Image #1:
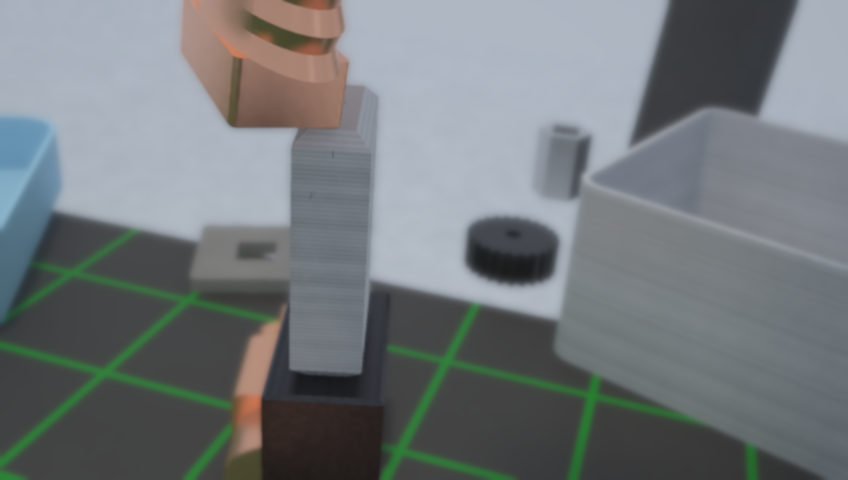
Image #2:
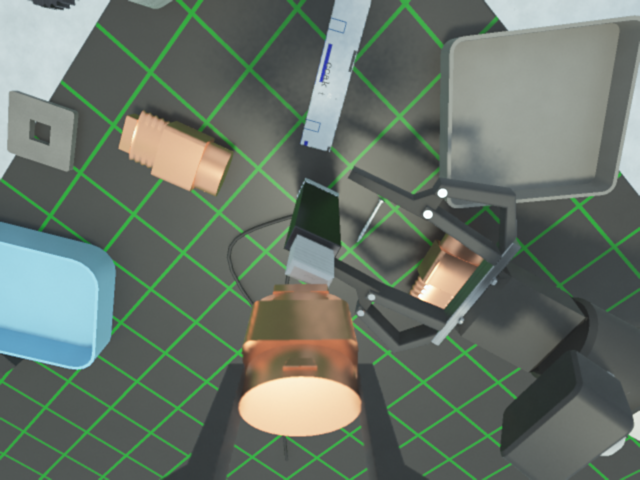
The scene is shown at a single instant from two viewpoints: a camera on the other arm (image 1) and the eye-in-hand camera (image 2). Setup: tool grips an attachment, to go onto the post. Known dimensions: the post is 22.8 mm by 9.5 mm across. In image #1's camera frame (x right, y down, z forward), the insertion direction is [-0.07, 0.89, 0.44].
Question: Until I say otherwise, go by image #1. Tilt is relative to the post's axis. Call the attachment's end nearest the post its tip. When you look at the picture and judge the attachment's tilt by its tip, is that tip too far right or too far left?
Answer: The tip is too far left.
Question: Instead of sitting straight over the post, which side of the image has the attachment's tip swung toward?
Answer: Left
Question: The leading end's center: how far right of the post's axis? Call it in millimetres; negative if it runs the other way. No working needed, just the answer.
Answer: -11
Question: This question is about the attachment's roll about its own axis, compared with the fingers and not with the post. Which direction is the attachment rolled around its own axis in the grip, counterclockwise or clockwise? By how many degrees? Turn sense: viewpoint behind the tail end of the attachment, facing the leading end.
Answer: 0 degrees
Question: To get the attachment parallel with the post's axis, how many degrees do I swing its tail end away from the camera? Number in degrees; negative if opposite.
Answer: 2
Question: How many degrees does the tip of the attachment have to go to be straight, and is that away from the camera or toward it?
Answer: 2°, toward the camera
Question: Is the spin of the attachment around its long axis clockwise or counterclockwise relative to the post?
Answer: counterclockwise
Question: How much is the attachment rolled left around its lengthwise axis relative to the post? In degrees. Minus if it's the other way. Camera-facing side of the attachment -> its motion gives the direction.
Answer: -25
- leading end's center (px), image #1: (255, 88)
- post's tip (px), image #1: (339, 104)
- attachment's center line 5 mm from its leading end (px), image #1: (258, 49)
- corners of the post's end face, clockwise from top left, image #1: (325, 82), (365, 85), (356, 130), (309, 127)
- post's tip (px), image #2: (309, 277)
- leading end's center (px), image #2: (301, 296)
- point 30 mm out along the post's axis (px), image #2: (305, 311)
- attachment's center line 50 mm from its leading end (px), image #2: (300, 354)
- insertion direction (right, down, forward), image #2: [0.04, -0.40, 0.92]
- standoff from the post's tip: 2 mm
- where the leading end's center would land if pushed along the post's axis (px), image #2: (301, 294)
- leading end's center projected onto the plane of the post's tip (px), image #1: (255, 100)
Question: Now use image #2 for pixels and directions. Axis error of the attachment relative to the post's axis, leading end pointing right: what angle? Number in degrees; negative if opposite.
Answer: -3
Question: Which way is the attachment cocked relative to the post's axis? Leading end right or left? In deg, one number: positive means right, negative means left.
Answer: -3
